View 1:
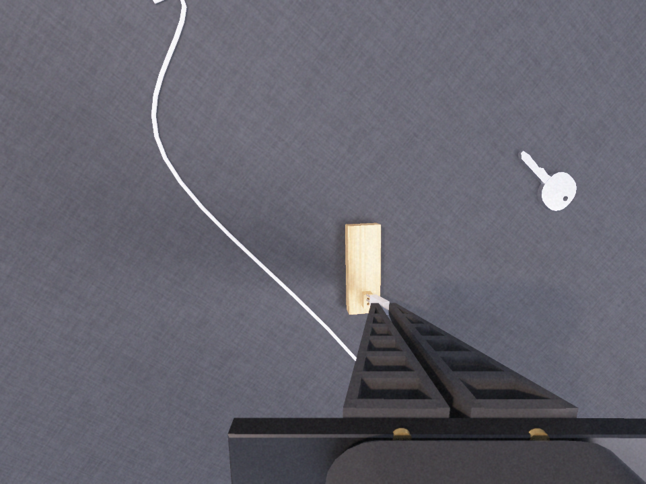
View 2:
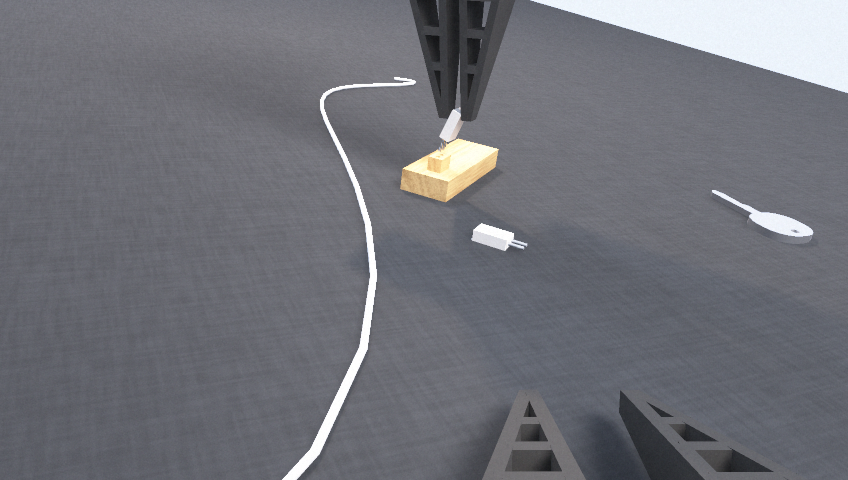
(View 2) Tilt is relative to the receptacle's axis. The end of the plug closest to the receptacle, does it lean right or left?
It leans left.

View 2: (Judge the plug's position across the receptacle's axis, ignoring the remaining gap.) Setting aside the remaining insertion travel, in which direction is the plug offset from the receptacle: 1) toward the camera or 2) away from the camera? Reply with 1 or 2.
2

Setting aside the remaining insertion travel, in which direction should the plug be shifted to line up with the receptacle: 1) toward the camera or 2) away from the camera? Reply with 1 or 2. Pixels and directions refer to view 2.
1

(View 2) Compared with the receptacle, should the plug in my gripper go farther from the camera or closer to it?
It should go closer to the camera.

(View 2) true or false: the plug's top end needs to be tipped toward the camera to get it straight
false

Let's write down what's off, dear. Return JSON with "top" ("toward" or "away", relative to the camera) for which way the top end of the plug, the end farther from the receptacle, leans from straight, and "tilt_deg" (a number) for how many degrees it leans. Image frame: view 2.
{"top": "toward", "tilt_deg": 6}

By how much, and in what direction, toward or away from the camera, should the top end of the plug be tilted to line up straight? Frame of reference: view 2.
6° away from the camera
